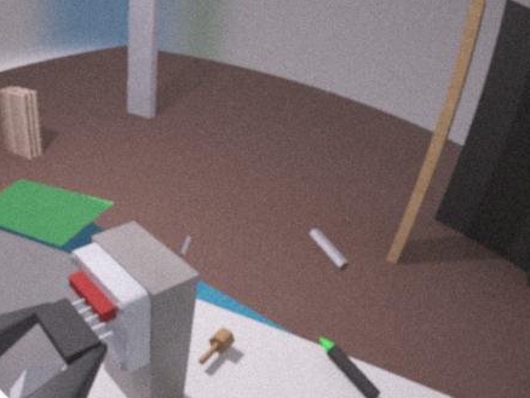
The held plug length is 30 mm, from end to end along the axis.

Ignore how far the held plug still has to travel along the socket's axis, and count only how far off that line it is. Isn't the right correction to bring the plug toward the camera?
No

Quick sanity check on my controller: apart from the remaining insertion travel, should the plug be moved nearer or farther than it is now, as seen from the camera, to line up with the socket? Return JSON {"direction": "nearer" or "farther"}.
{"direction": "farther"}

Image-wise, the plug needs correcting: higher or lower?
Higher

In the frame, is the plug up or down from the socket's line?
It's down from the line in the frame.
